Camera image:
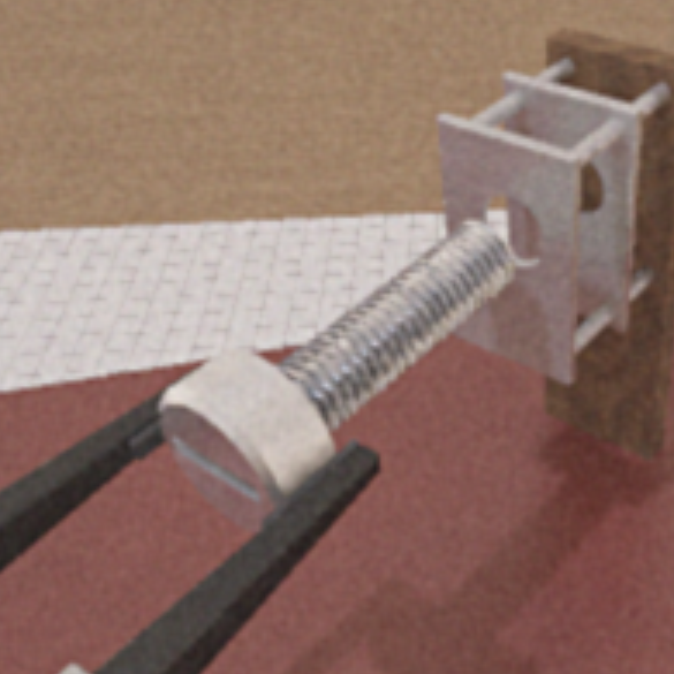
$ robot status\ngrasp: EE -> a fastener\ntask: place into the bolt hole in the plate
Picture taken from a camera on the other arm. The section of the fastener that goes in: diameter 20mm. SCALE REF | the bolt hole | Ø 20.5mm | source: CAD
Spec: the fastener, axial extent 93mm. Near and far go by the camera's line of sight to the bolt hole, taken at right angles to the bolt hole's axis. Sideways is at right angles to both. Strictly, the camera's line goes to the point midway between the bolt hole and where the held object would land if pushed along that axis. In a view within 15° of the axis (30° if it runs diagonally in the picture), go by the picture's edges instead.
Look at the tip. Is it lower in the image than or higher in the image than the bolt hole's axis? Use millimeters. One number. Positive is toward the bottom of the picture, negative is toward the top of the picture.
0.3
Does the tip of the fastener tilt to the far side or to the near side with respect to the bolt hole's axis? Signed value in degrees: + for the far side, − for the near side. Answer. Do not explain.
-3
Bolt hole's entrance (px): (512, 231)
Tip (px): (486, 253)
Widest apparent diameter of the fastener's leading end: 70 px
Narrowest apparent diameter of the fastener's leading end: 44 px
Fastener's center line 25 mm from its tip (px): (423, 303)
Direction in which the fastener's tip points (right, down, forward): [0.62, -0.56, 0.55]
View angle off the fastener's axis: 51°
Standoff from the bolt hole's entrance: 10.2 mm
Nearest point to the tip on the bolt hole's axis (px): (488, 249)
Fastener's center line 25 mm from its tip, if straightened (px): (425, 301)
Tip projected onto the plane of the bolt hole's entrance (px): (509, 235)
